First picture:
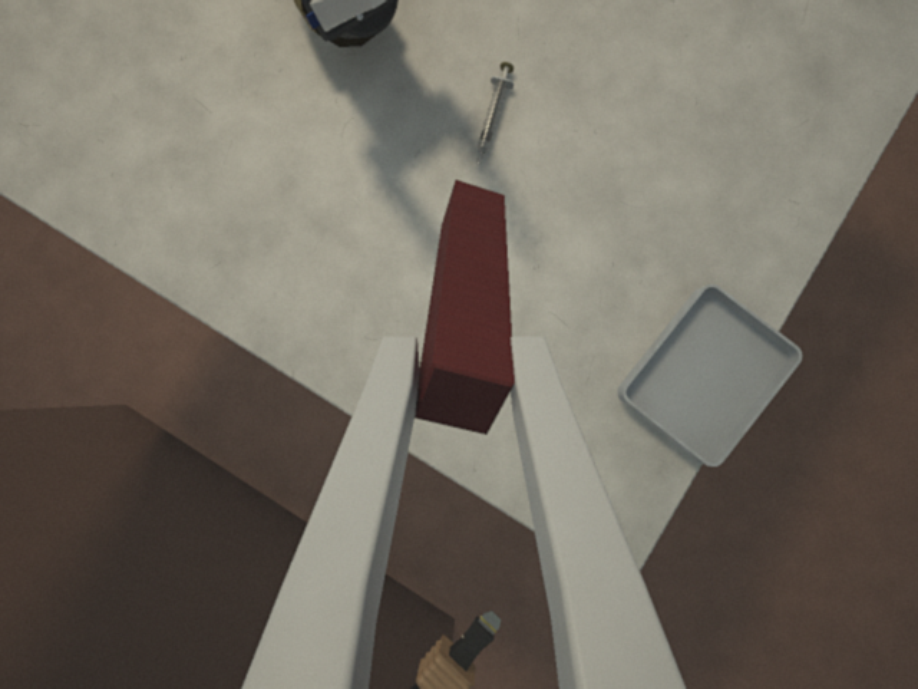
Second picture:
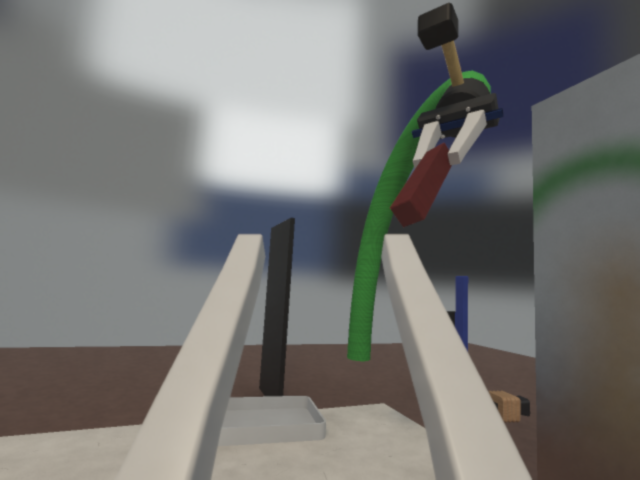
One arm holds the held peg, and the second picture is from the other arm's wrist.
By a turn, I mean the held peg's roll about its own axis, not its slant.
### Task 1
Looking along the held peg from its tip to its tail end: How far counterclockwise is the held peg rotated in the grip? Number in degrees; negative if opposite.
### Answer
17
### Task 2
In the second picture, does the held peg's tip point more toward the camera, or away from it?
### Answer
Toward
